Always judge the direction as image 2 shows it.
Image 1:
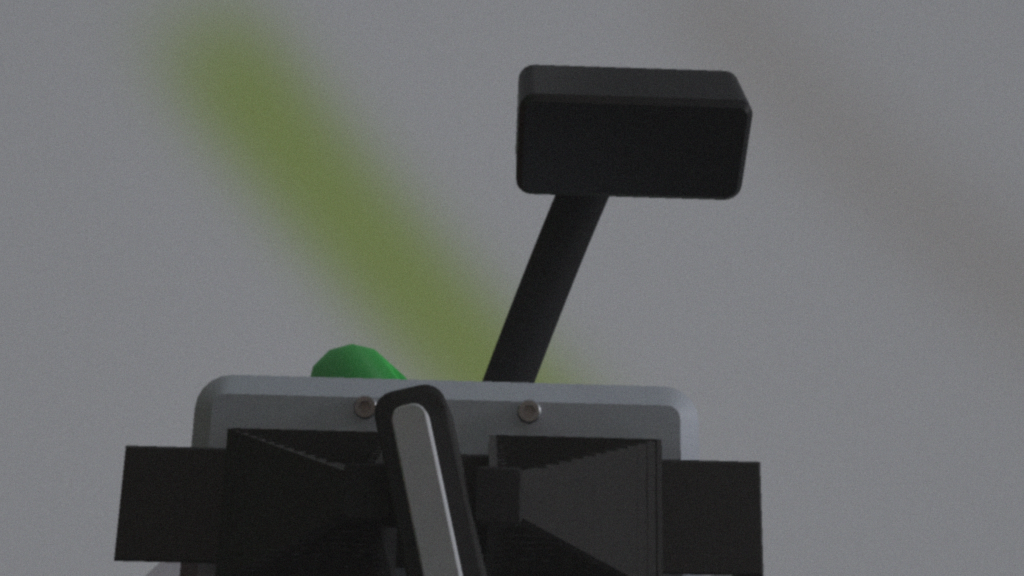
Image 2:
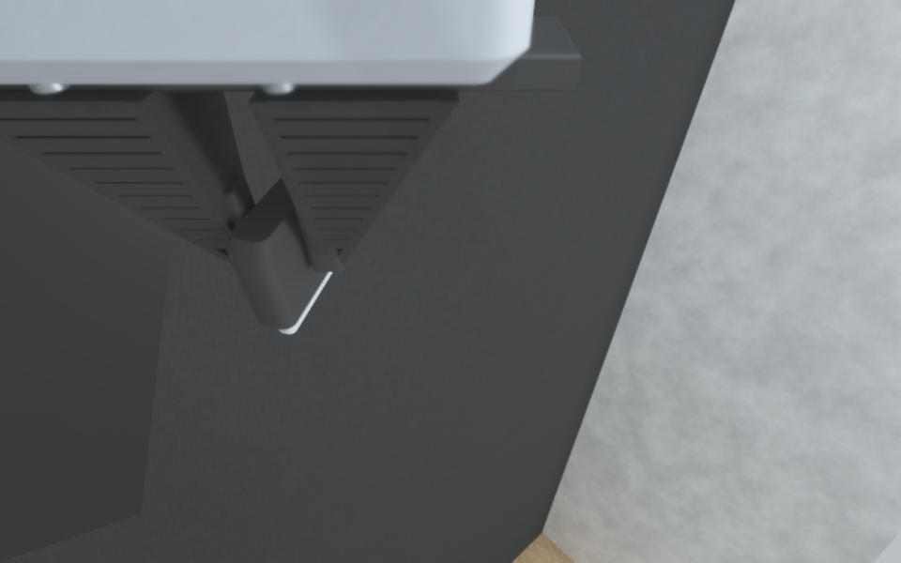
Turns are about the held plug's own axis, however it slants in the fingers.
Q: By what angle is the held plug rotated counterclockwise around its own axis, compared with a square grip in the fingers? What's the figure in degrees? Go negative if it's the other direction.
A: -14
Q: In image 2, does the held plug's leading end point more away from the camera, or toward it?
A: Away
